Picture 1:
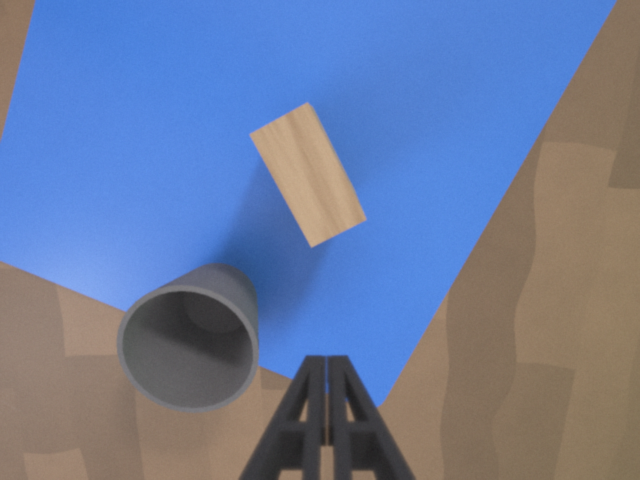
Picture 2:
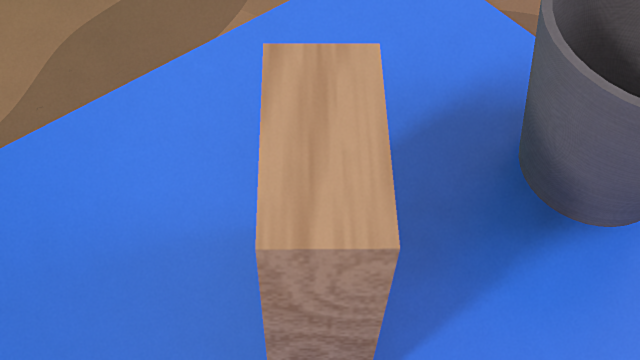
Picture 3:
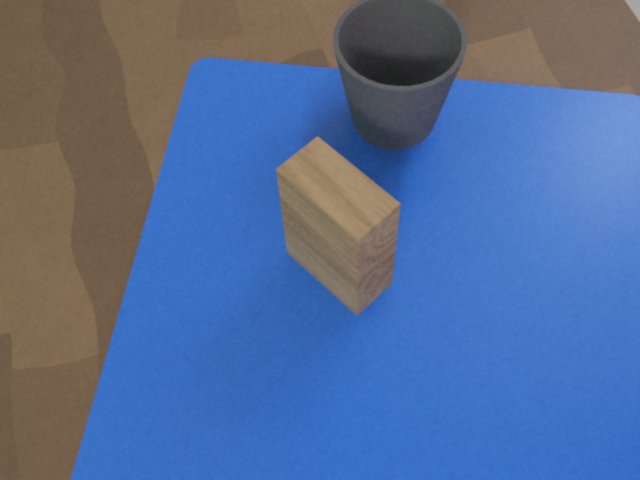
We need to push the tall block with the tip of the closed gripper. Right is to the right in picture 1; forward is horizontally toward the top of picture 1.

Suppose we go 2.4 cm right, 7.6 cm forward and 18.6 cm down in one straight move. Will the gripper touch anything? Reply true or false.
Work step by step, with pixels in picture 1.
Path of the gripper's tip: (326, 363) to (364, 93)
Height above the table: 20.5 cm to 2.0 cm
Nothing is in the way.
Answer: false
